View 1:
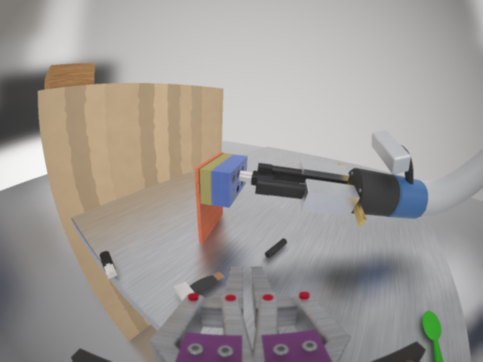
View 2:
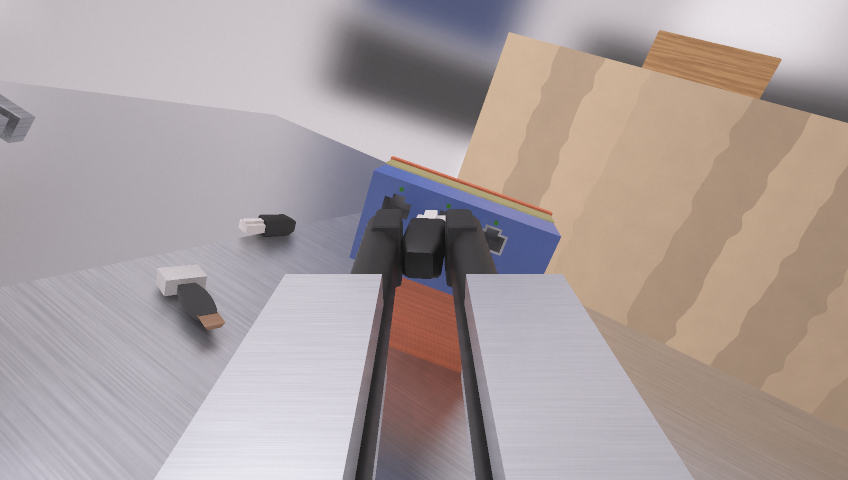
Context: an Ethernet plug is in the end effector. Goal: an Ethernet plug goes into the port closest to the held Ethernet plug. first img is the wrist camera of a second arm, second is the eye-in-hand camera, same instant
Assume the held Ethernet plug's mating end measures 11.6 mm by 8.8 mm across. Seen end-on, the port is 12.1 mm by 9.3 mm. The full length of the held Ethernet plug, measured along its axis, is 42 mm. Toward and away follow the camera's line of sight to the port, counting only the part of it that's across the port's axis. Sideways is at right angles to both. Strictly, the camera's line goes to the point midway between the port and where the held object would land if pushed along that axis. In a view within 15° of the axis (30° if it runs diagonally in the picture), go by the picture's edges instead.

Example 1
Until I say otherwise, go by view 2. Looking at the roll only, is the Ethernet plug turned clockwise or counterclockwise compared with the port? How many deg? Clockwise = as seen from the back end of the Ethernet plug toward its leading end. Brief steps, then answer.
Across its leading end, its midline runs from [417, 221] to [445, 222]
Matched to the port, that would run from [418, 217] to [444, 226]
So it's rolled about 17° counterclockwise
So: counterclockwise, 17°
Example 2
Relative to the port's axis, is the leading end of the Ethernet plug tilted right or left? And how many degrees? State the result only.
left, 4°
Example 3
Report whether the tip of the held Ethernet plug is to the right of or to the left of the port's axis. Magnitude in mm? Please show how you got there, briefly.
Leading end at [431, 222], port at [442, 224]
Gap along the axis ≈ 3.1 mm
Pushed straight in, it lands at [432, 220]
Its miss has a component of 10.3 px left
Scale that way ≈ 2.35 px/mm
Offset = 10.3 / 2.35 = 4.4 mm
So: left, 4.4 mm
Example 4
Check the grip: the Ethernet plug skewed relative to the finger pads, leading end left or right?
right
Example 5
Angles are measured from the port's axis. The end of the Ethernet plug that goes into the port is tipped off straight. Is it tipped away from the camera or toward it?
toward
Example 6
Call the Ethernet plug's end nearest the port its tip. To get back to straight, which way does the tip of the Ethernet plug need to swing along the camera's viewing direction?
Away from the camera
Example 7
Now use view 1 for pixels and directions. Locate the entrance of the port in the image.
[238, 174]
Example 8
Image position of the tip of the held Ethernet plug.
[239, 175]
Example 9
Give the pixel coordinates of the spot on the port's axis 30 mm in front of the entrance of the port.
[262, 177]
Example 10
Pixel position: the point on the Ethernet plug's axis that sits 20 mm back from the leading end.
[256, 178]
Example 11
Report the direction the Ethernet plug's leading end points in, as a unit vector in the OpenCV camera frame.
[-0.97, -0.17, 0.14]
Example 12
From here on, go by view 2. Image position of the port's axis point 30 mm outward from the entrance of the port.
[433, 246]
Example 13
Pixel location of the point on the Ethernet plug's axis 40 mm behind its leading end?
[419, 262]
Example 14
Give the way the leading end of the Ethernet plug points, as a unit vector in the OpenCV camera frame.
[0.11, -0.37, 0.92]
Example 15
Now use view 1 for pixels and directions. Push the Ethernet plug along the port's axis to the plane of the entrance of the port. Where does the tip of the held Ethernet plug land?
[237, 175]
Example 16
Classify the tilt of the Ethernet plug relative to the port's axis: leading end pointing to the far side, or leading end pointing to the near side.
near side
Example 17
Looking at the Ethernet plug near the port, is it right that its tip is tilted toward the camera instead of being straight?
Yes
